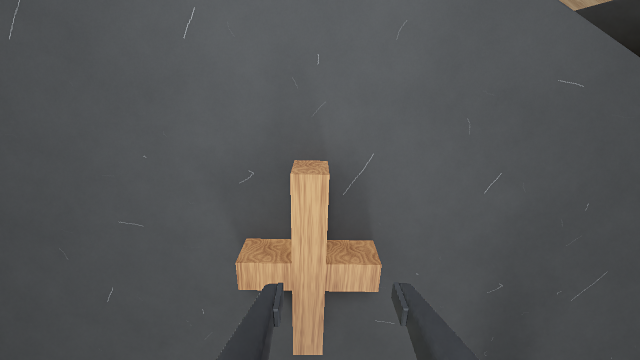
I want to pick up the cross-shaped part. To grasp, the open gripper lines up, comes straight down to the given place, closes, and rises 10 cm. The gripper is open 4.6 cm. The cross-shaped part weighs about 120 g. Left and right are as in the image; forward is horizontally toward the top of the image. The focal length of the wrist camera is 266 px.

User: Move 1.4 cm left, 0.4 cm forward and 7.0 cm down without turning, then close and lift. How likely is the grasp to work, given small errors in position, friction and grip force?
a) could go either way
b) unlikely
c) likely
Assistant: a

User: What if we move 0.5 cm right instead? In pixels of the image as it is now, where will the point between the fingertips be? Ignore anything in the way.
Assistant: (348, 289)

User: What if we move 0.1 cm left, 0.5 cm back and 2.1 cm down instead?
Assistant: (332, 267)

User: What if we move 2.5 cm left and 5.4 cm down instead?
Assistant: (291, 225)

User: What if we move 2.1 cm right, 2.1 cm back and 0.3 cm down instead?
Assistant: (381, 320)

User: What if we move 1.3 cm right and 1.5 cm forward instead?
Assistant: (369, 260)

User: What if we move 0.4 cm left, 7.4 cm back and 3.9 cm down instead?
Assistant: (324, 334)

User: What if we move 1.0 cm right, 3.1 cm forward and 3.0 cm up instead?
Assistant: (381, 279)
